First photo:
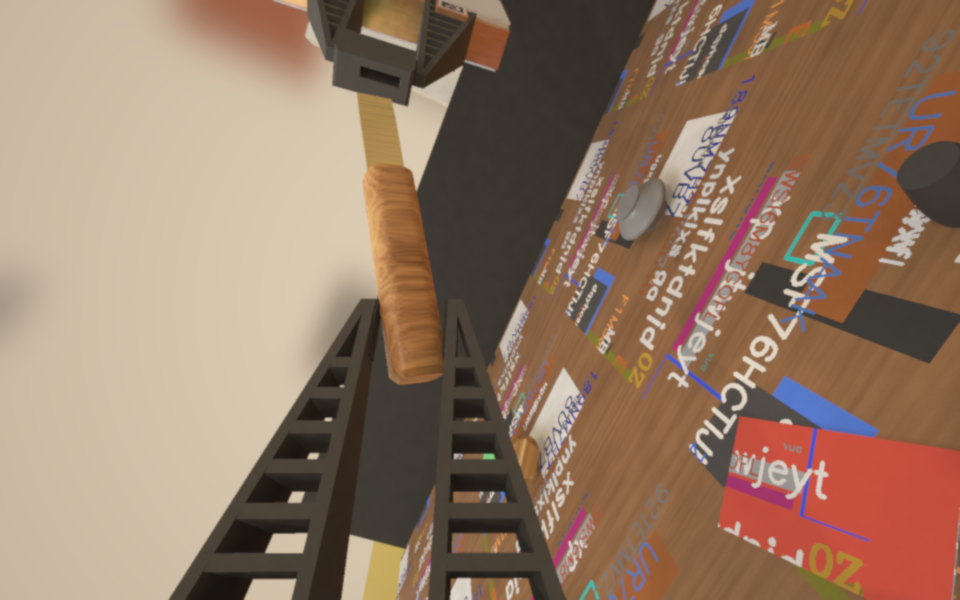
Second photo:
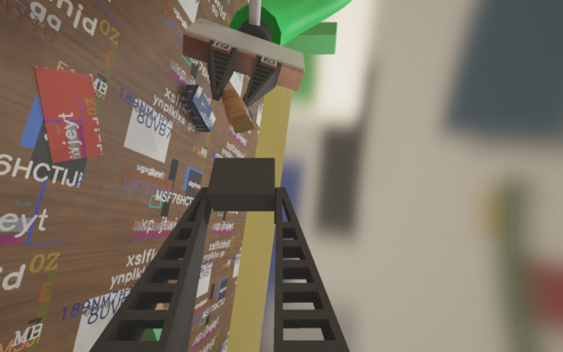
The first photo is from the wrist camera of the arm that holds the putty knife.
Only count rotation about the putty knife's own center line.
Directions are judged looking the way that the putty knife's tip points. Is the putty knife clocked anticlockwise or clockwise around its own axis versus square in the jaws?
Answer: Clockwise
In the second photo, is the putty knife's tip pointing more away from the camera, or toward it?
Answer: Toward
